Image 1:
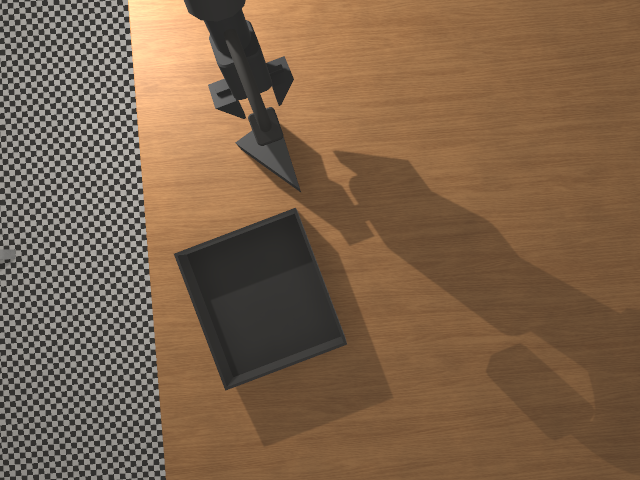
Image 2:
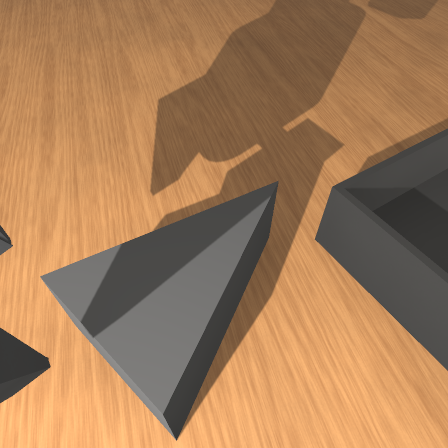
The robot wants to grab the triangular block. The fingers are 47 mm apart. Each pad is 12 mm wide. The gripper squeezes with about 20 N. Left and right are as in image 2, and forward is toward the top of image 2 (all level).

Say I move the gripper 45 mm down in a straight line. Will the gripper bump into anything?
No
